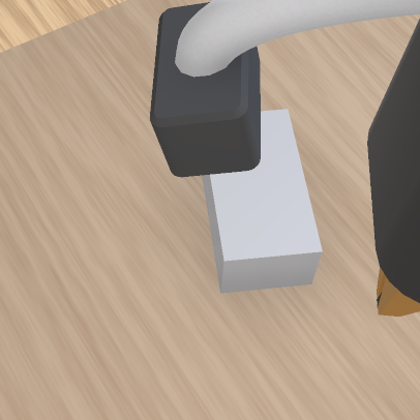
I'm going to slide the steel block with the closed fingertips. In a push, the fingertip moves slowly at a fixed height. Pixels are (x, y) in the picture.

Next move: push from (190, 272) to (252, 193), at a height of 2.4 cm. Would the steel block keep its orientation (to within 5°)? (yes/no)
no
